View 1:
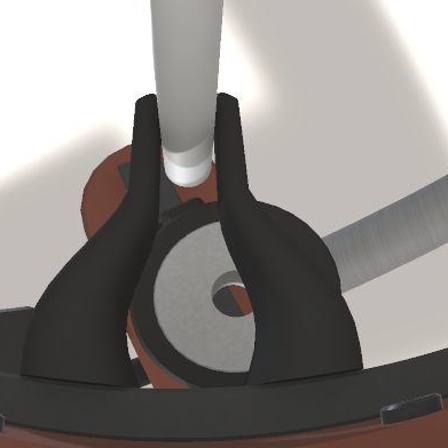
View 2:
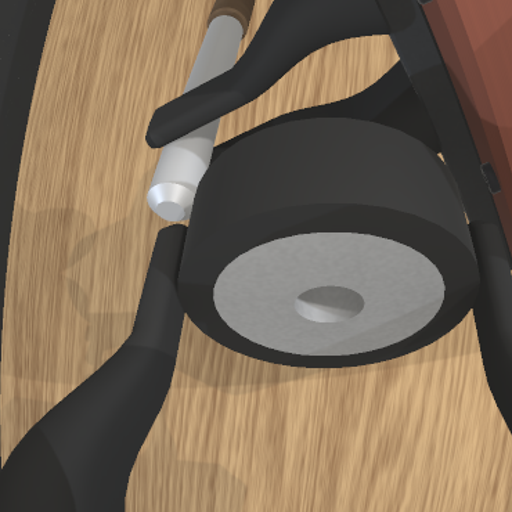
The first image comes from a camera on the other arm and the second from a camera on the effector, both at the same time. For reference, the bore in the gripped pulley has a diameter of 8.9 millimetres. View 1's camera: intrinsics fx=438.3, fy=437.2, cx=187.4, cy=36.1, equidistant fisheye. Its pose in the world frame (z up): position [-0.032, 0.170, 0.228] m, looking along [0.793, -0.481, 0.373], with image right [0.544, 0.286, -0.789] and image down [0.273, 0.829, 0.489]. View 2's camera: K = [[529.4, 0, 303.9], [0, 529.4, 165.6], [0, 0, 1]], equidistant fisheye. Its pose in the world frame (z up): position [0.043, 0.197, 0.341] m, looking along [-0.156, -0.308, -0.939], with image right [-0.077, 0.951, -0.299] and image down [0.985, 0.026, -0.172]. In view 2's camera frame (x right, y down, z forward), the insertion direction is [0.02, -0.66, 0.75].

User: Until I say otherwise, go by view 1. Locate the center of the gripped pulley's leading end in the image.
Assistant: (236, 293)
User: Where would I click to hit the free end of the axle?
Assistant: (188, 170)
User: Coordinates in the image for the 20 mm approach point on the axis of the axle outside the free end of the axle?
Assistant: (188, 208)
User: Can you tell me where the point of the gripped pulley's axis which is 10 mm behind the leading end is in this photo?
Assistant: (233, 301)
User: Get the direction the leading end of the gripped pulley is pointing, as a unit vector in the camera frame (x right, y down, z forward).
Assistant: [-0.05, -0.69, -0.72]
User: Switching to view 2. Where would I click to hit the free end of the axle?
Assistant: (170, 211)
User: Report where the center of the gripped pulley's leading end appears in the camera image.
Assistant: (327, 219)
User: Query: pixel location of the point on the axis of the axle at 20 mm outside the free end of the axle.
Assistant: (142, 318)
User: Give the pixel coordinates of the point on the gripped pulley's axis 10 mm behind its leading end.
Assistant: (328, 276)
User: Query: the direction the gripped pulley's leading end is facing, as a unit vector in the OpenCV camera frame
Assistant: [0.01, -0.68, 0.73]
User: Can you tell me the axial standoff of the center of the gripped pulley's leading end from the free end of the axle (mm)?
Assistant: 4.0 mm
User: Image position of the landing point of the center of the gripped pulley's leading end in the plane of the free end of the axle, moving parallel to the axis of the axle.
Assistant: (326, 199)
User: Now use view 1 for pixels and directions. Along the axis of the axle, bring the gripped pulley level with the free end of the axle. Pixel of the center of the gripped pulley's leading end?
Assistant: (238, 289)
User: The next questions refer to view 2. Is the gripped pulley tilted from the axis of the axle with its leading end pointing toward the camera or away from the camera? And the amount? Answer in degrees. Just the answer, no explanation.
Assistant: Toward, 2°
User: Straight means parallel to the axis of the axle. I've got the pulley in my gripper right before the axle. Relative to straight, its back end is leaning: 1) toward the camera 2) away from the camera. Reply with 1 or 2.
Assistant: 2
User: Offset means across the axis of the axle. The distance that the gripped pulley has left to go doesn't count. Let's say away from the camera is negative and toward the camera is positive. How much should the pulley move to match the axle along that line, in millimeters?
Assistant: -7.6 mm
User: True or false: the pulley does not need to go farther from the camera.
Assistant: False
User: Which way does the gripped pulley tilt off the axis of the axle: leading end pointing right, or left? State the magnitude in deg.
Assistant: Left, 1°
